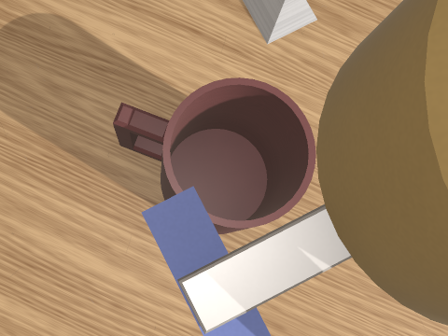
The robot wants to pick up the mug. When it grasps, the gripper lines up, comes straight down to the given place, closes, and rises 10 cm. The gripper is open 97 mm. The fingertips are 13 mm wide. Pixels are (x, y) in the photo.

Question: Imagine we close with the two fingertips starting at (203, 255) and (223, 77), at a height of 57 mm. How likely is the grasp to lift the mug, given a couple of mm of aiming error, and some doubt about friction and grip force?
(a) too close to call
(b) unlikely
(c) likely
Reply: c
